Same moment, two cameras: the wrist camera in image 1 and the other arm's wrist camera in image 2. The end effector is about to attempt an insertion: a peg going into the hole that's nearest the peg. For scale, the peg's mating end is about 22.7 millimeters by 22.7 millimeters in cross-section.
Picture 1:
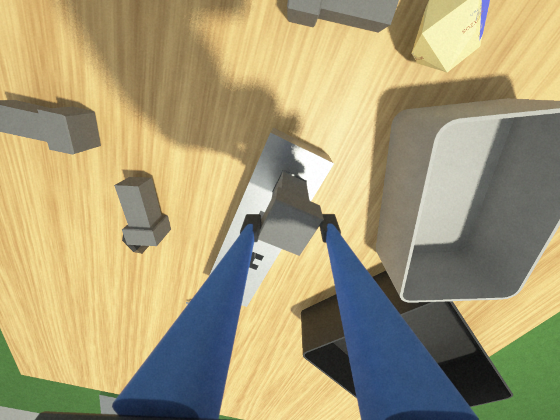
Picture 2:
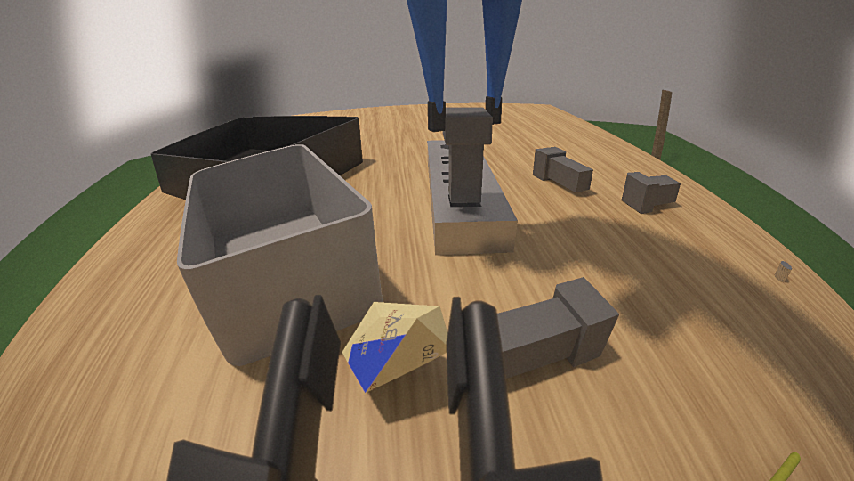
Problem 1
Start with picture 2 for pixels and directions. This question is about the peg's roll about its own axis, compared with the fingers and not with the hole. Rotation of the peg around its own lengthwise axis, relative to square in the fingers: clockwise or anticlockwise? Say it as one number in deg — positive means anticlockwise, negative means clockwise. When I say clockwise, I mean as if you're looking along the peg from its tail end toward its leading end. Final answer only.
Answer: -27

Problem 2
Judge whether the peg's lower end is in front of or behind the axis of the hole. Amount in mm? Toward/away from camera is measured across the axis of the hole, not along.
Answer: behind, 0.2 mm

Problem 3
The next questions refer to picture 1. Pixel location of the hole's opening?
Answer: (289, 186)

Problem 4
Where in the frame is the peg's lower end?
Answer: (289, 187)

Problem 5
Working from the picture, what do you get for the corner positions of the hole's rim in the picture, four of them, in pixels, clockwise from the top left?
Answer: (283, 169), (306, 180), (295, 201), (272, 191)

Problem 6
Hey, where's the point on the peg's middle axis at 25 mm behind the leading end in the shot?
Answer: (289, 200)

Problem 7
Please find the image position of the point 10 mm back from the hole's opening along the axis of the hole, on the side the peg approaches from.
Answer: (289, 191)

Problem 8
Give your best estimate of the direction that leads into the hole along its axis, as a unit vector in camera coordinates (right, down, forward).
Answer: [0.04, -0.48, 0.87]

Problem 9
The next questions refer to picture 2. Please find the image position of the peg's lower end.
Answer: (464, 196)

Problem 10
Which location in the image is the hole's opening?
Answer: (464, 199)

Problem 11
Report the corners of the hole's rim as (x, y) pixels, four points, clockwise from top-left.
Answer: (448, 194), (476, 193), (481, 206), (450, 206)

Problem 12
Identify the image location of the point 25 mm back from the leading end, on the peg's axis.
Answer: (465, 166)

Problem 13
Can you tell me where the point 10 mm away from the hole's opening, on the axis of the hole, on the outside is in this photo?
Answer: (464, 188)

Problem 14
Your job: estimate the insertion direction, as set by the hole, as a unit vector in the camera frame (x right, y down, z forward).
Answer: [0.03, 0.86, 0.51]

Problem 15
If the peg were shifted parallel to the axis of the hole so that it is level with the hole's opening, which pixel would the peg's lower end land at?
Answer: (464, 199)

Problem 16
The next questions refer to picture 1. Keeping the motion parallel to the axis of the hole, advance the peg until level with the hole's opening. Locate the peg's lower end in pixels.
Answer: (289, 186)

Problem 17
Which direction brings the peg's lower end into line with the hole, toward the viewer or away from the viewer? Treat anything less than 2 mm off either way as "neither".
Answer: neither
